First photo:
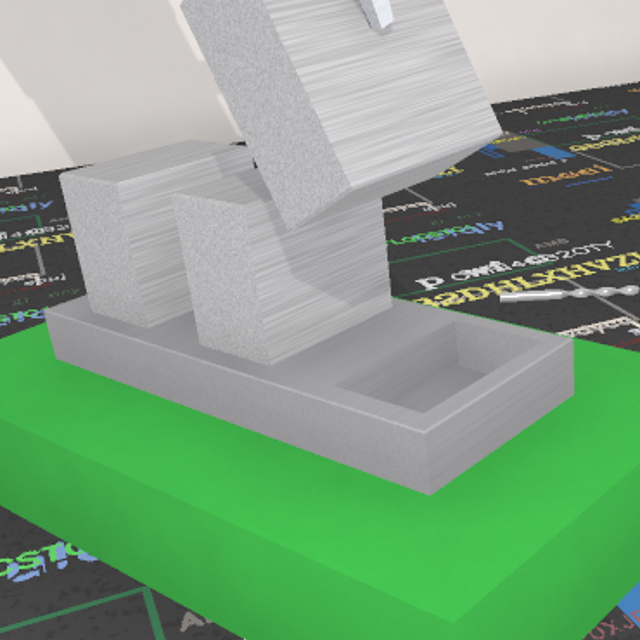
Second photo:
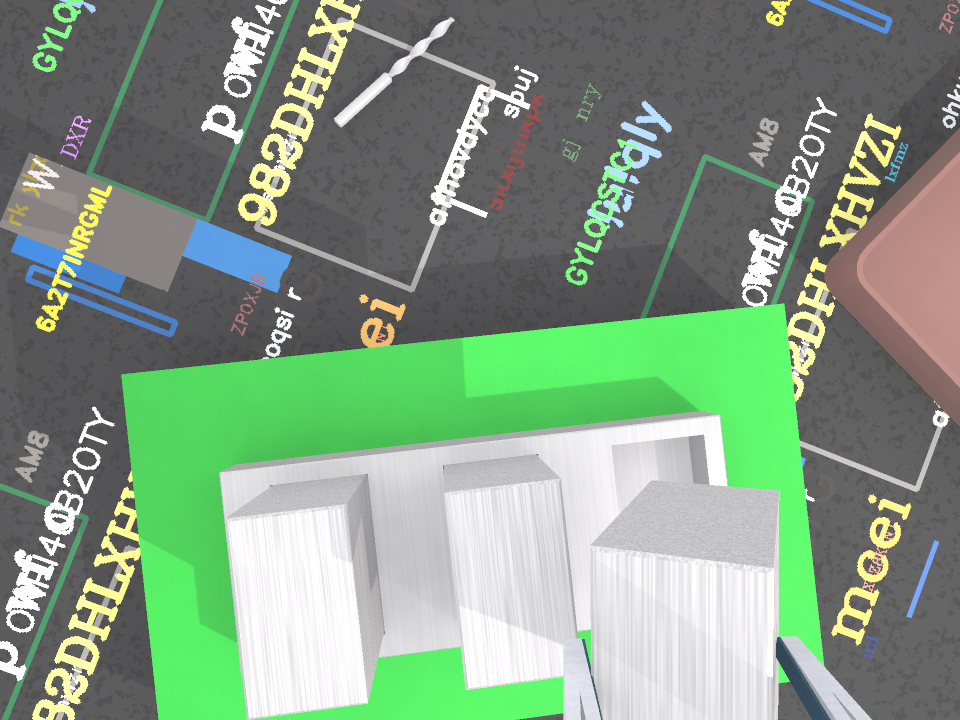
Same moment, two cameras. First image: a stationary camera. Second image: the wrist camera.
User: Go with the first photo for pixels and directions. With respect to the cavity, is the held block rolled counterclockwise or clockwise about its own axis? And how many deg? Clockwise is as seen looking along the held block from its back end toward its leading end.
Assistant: clockwise, 6°

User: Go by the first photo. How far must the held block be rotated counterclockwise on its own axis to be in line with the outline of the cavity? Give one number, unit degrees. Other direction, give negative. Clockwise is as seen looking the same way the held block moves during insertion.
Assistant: 6

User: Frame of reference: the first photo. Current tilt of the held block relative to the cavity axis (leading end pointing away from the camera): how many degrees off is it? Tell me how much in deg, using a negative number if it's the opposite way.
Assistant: -20

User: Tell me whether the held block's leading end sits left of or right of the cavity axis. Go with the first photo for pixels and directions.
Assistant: left

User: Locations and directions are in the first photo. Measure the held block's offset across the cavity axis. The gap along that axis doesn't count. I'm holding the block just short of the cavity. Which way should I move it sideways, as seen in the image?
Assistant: Right.

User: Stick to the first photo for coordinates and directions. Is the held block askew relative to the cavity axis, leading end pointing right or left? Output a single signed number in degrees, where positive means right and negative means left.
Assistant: 21

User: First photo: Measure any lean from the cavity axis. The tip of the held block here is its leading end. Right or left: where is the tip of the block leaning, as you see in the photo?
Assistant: right

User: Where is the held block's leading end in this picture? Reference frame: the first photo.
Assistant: (398, 182)

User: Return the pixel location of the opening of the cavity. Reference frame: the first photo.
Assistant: (441, 362)

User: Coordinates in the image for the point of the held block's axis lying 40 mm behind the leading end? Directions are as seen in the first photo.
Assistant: (328, 33)

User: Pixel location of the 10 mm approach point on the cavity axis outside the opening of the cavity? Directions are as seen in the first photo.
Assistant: (438, 328)

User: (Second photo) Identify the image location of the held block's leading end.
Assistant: (713, 584)

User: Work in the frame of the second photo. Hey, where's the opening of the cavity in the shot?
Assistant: (666, 518)

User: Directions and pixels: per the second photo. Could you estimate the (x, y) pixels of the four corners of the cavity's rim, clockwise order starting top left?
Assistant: (611, 445), (704, 434), (721, 590), (628, 602)

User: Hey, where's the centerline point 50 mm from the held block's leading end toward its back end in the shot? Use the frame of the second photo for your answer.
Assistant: (684, 675)

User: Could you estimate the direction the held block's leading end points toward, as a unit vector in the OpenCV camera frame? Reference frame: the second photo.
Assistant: [0.43, -0.04, 0.90]

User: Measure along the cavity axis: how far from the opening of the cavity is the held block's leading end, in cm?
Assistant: 5.0 cm

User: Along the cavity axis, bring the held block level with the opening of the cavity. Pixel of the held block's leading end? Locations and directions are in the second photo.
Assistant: (652, 534)

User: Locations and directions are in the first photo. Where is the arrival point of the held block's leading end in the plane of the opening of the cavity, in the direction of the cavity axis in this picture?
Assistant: (414, 364)
